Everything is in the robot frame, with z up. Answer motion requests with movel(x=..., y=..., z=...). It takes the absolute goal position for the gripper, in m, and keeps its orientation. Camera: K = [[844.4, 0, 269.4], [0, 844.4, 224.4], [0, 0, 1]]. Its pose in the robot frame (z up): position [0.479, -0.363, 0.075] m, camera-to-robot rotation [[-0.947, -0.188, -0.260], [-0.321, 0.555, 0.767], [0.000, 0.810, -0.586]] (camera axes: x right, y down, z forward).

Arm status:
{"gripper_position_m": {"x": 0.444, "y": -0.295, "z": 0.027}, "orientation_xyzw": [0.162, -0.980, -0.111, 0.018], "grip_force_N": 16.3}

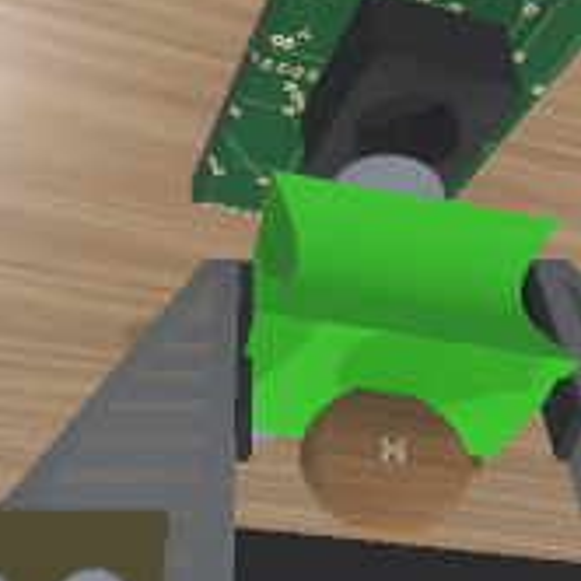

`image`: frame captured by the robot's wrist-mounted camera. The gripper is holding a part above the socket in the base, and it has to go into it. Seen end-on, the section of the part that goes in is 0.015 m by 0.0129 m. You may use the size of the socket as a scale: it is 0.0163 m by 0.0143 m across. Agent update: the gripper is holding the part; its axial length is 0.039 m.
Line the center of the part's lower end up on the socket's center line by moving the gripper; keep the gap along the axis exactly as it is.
movel(x=0.440, y=-0.294, z=0.027)
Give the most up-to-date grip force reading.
16.3 N
